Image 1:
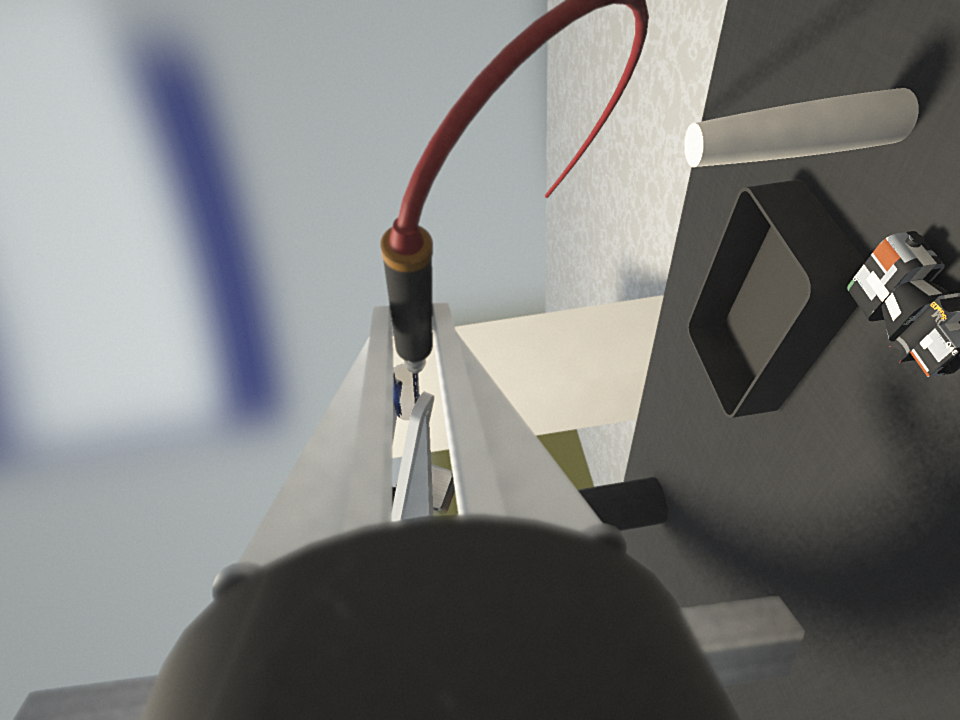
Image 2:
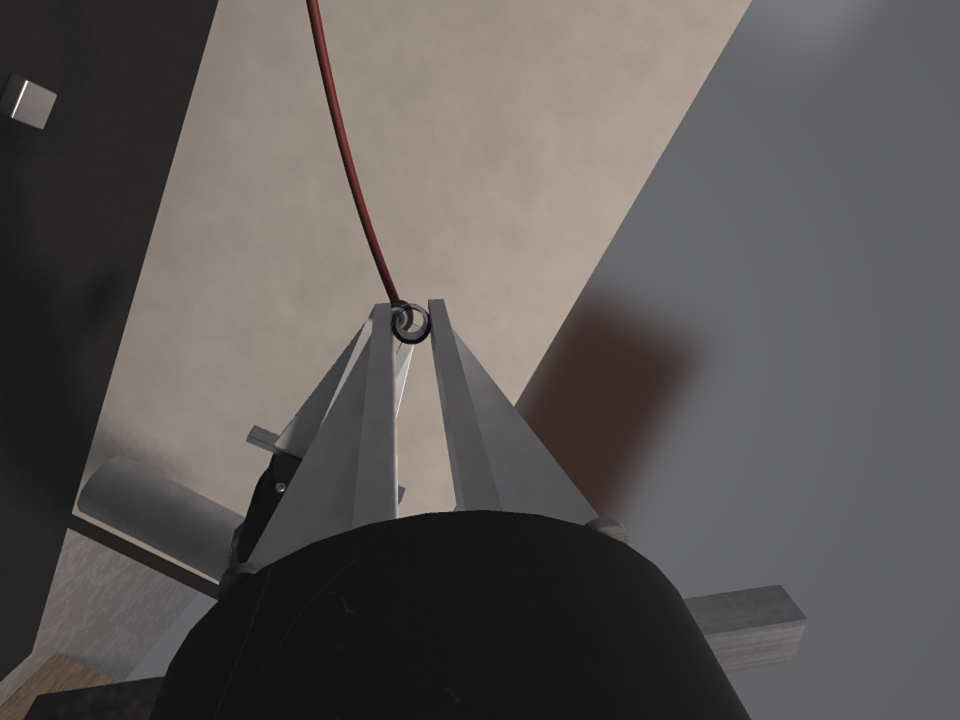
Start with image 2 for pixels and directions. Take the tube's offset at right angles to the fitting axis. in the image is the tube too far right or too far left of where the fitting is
too far right
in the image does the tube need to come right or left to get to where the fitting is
left
